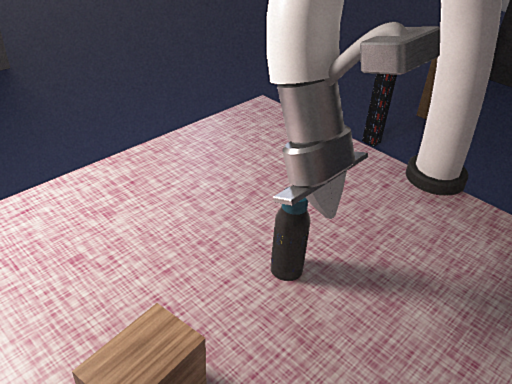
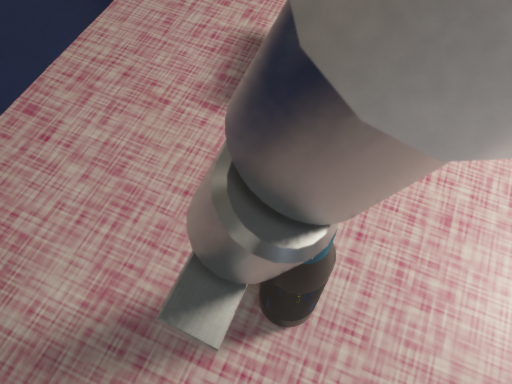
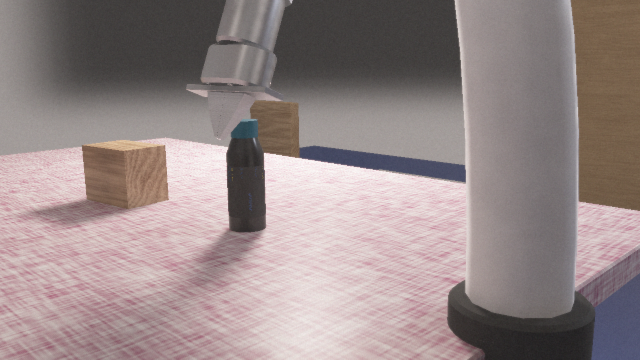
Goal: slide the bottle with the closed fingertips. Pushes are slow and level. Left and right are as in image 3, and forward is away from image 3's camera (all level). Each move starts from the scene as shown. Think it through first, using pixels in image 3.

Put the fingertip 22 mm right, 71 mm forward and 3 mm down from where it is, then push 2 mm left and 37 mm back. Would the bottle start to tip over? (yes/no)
Center of mass: [246, 180]
Path: [250, 133] to [244, 137]
The push is 95 mm up, and the edge of the base is 19 mm past the center of mass.
Tipping takes table friction over about 0.2, and most tables have more.
Answer: yes

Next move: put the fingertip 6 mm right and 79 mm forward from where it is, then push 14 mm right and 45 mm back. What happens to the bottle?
Center of mass: [246, 180]
Path: [237, 129] to [245, 134]
The push is 99 mm up, and the edge of the base is 20 mm past the center of mass.
Tipping takes table friction over about 0.2, and most tables have more.
Answer: It starts to tip over.

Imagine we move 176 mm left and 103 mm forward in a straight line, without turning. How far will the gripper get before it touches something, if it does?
Path of the gripper's tip: [219, 139] to [79, 129]
Height above the table: 98 mm to 98 mm
Nothing is in the way.
Answer: All the way

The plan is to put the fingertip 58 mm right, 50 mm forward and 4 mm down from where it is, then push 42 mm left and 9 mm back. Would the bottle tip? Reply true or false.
Center of mass: [246, 180]
Path: [282, 136] to [241, 137]
The push is 95 mm up, and the edge of the base is 20 mm past the center of mass.
Tipping takes table friction over about 0.2, and most tables have more.
Answer: true

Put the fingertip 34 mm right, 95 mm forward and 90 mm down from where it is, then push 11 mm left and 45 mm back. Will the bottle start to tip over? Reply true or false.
Center of mass: [246, 180]
Path: [265, 205] to [251, 216]
The push is 9 mm up, and the edge of the base is 19 mm past the center of mass.
Tipping takes table friction over about 2.1, and most tables have less.
Answer: false

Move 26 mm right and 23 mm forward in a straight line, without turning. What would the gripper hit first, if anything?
Path of the gripper's tip: [219, 139] to [248, 136]
Height above the table: 98 mm to 98 mm
After 15 mm, a finger hits the bottle at [232, 121].
Answer: The bottle
